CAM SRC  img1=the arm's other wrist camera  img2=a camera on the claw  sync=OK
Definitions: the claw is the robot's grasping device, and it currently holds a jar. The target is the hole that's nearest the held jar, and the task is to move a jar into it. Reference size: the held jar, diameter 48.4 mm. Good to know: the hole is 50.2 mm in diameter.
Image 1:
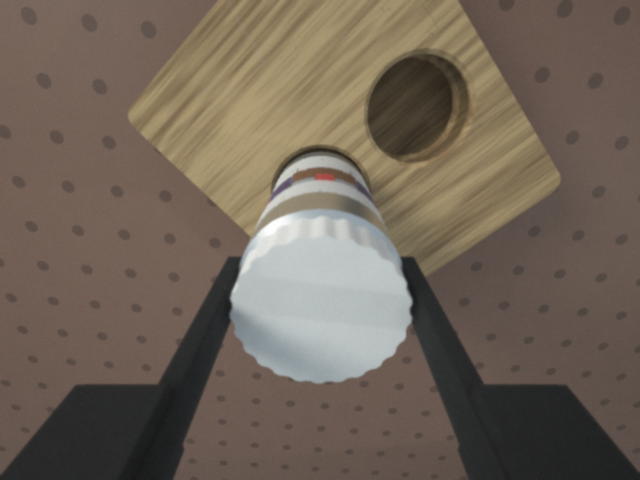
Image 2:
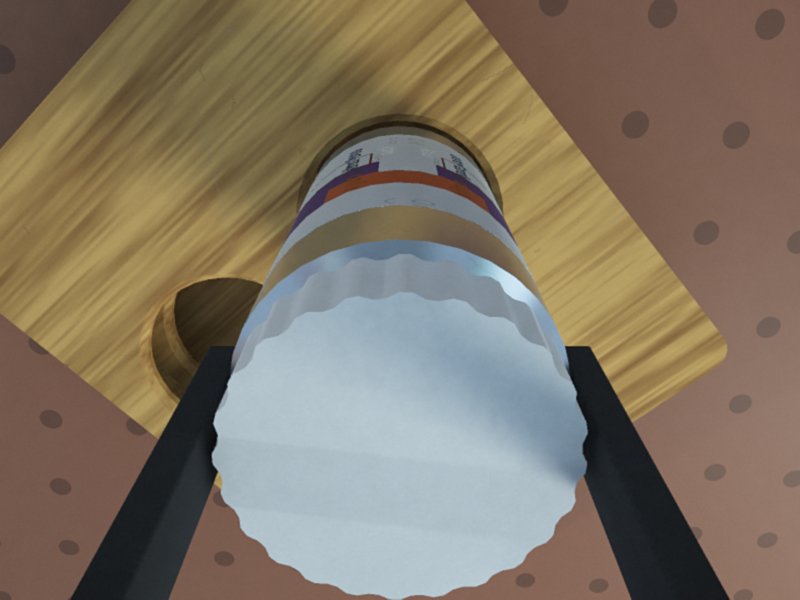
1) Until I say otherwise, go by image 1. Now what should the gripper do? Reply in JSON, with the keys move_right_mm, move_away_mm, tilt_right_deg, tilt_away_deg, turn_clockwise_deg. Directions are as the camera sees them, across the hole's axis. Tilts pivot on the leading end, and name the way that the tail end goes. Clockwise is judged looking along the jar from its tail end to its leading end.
{"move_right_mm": 0.0, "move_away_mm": -0.3, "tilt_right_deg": 0, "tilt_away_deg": 0, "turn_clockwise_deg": 0}
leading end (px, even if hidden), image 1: [321, 196]
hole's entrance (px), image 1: [320, 196]
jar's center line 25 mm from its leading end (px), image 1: [321, 213]
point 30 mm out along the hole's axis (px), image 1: [320, 216]
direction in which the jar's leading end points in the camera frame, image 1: [0.00, -0.41, 0.91]
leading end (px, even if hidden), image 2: [399, 219]
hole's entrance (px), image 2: [399, 219]
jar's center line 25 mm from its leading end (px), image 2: [399, 251]
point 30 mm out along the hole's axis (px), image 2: [400, 260]
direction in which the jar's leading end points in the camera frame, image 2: [0.00, -0.41, 0.91]
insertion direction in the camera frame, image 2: [0.00, -0.41, 0.91]
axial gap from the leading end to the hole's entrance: 0.000 m
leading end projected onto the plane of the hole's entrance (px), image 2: [399, 218]
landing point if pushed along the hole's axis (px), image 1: [321, 196]
